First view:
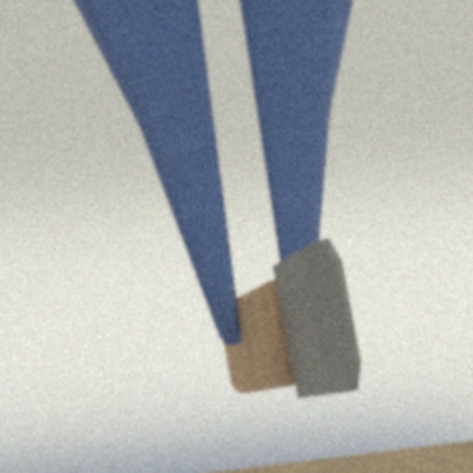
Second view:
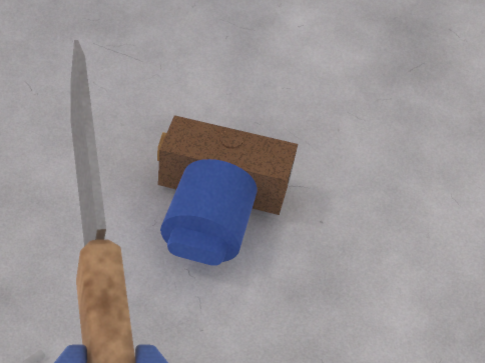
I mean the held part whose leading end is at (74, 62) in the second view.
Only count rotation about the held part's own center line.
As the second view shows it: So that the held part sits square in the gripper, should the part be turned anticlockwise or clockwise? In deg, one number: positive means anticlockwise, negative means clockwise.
6
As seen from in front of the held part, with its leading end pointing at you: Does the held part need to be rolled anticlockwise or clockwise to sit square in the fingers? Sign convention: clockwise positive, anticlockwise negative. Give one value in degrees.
6
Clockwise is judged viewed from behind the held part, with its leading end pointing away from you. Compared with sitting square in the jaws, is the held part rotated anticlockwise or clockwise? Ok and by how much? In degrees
6° clockwise
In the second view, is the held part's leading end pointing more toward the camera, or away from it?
away
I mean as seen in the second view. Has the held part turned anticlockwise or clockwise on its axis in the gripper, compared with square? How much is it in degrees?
6° clockwise
